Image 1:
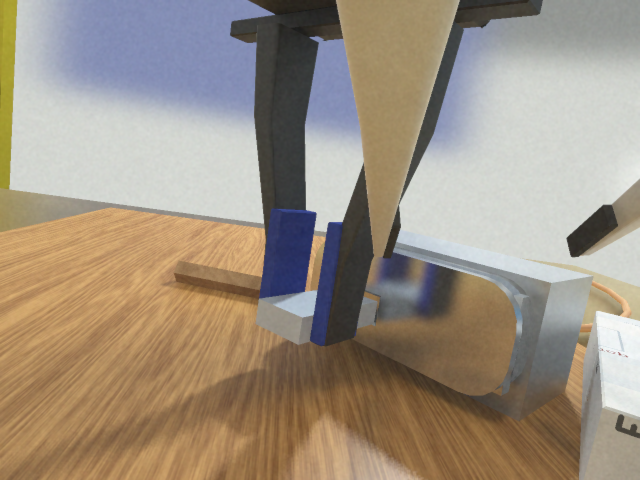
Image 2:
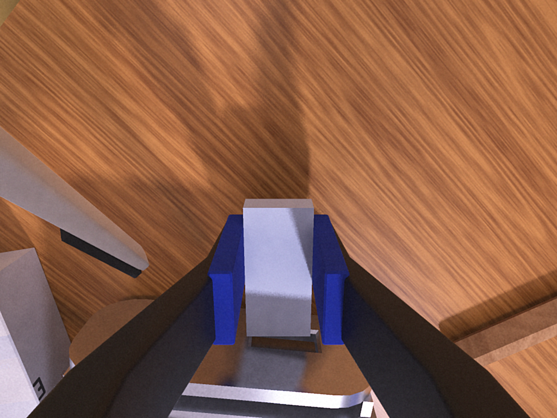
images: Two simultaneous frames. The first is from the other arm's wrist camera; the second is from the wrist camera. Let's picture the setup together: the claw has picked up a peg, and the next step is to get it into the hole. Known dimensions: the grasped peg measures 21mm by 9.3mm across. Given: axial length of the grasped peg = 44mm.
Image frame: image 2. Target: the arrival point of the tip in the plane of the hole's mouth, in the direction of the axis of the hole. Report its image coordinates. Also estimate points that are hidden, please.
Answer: [277, 337]

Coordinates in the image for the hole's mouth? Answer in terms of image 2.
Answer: [284, 338]

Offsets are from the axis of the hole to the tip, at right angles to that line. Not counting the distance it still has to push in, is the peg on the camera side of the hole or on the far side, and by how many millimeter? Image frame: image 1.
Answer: On the camera side, 2.4 mm.

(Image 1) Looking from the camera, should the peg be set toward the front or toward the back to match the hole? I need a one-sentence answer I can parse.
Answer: It should be set toward the back.

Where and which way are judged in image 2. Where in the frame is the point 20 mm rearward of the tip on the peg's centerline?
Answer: [278, 275]

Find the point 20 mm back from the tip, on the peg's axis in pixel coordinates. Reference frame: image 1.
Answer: [323, 311]

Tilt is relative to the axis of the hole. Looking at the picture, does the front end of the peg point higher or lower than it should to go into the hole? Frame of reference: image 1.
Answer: higher

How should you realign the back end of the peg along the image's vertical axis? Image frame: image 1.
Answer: Tilt it up

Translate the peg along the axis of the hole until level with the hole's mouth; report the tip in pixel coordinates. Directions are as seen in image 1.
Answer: [360, 304]

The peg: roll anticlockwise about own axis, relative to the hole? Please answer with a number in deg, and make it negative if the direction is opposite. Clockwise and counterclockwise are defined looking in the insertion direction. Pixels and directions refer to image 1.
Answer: 0

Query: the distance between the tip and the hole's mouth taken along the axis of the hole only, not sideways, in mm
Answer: 3.7

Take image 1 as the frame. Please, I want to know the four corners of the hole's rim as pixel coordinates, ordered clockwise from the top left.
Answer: [339, 282], [378, 297], [374, 323], [335, 306]

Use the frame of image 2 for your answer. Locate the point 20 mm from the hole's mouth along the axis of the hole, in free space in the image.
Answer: [291, 286]

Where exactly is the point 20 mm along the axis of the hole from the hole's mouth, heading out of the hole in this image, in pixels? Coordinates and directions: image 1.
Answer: [321, 306]

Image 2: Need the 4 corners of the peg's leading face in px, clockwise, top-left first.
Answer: [248, 320], [308, 320], [310, 336], [246, 336]

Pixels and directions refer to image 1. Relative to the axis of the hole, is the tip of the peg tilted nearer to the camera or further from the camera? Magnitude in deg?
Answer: 6° further

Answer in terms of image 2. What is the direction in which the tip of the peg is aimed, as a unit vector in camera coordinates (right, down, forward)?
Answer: [0.00, 0.95, 0.31]

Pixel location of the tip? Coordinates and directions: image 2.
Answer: [278, 328]

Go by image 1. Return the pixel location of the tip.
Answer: [354, 304]

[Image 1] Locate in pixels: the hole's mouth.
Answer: [355, 302]

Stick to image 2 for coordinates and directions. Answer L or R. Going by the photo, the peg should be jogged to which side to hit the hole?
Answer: R

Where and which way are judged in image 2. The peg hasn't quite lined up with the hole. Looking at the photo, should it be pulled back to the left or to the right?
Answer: It should be pulled back to the right.
